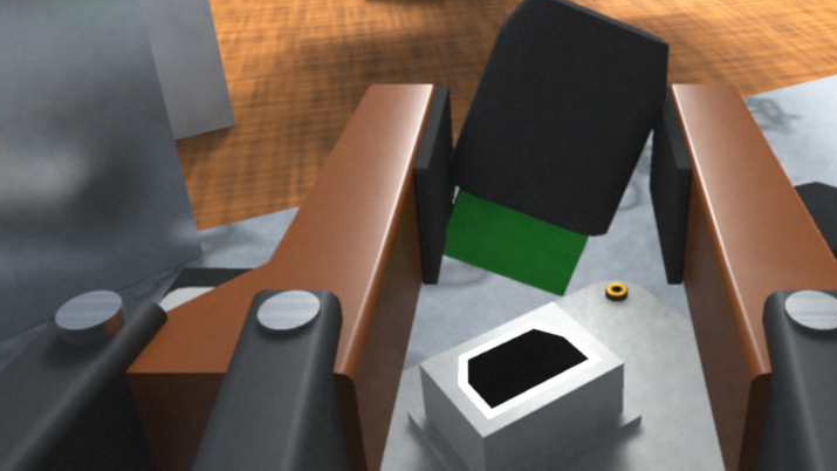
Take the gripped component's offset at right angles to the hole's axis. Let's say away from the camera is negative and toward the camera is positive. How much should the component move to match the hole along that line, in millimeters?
-5.2 mm
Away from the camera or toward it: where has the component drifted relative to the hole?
Toward it
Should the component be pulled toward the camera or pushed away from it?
pushed
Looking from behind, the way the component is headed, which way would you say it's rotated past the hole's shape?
Clockwise.
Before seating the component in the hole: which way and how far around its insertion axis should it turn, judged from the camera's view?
counterclockwise 36°
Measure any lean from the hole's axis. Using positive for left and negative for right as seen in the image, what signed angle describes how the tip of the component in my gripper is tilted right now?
24°
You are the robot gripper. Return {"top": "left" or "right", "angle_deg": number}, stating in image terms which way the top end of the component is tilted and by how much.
{"top": "right", "angle_deg": 24}
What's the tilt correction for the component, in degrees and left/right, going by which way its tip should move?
24° right
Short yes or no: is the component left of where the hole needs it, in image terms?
Yes
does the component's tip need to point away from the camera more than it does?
yes
